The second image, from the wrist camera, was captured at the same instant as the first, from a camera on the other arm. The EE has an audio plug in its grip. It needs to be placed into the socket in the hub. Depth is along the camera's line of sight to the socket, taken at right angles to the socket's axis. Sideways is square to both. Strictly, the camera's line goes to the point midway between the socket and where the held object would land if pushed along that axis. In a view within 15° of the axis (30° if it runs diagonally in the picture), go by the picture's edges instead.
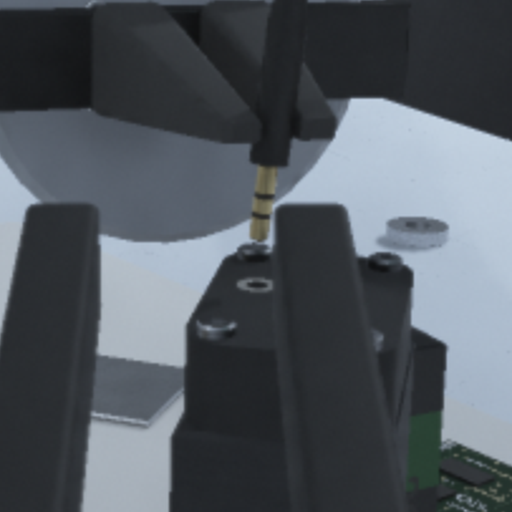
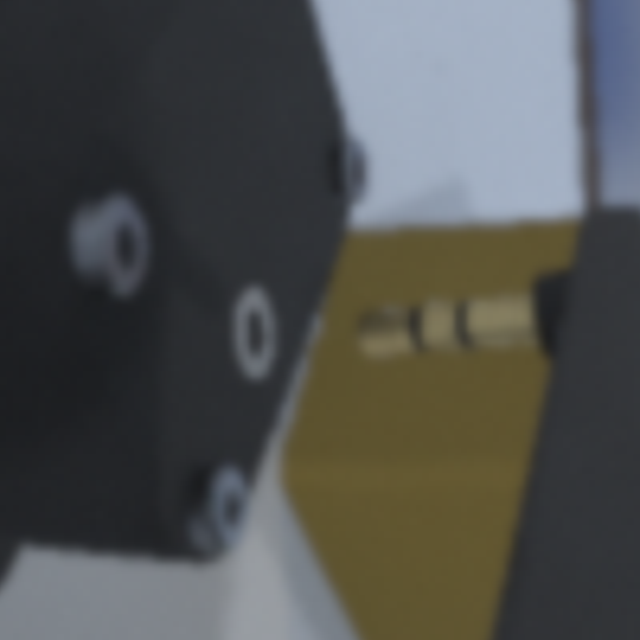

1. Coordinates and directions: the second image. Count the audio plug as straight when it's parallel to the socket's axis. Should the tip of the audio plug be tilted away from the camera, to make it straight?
No
